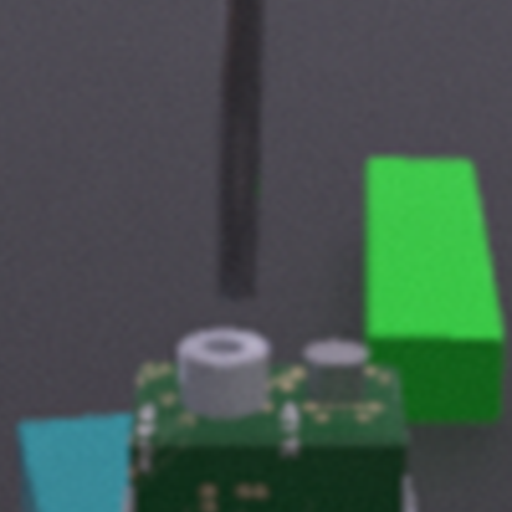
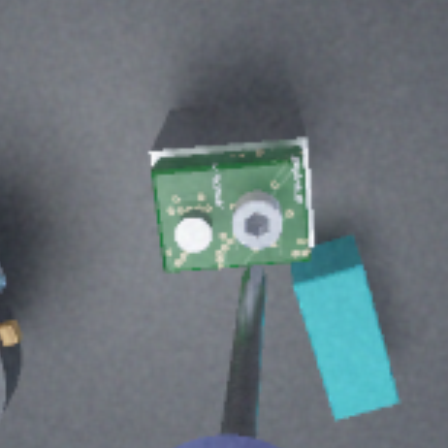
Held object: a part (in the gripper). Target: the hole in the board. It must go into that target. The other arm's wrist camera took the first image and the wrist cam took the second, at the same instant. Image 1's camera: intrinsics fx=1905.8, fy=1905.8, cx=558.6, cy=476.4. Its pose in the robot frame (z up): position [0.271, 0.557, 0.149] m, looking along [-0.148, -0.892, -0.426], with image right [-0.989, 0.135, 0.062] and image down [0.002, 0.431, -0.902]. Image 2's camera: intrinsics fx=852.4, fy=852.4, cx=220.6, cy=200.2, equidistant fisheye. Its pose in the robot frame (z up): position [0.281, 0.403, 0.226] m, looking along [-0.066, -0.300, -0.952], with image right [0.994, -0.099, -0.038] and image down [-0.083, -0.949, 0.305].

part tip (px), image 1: [236, 295]
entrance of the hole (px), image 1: [223, 345]
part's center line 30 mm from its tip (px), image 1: [241, 51]
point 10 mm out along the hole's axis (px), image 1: [222, 264]
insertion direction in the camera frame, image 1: [-0.06, 0.90, 0.43]
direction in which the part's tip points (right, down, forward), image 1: [-0.10, 0.89, 0.45]
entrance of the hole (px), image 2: [257, 225]
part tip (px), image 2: [254, 274]
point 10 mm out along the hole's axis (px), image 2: [257, 243]
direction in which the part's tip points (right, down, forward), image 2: [0.07, -0.27, 0.96]
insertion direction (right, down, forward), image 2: [0.04, -0.31, 0.95]
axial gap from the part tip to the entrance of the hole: 3 mm
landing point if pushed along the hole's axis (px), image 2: [254, 269]
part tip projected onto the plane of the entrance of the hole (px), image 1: [236, 317]
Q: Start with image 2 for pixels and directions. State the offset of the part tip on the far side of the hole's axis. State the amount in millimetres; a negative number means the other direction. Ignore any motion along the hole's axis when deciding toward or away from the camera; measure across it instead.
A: 9
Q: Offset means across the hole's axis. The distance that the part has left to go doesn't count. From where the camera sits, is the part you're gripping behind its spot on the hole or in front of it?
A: Behind
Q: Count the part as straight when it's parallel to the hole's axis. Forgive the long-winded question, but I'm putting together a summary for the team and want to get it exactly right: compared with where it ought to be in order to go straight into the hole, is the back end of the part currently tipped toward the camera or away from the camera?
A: Toward
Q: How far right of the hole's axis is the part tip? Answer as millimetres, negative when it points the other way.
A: -1
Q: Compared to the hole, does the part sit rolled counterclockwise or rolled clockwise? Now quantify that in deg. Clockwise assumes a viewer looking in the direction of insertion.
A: Hard to tell from this view: probably between 0 degrees and 29 degrees counterclockwise. I'd look again from closer, or from another side.
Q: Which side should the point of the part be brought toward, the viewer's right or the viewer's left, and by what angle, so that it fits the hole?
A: The viewer's left, 2°
